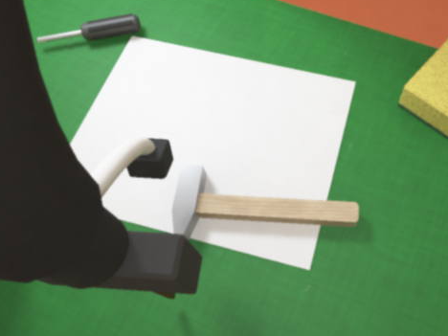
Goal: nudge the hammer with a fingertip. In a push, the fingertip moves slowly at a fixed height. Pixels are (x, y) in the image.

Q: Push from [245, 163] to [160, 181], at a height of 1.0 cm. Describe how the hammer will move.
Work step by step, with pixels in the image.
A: In the image, it goes mostly left.
The center of mass is at [197, 202].
The push's line passes above the center of mass.
Pushing left, above the center of mass, turns it counterclockwise.
Answer: It slides, and turns counterclockwise by about 50° (seen from above).
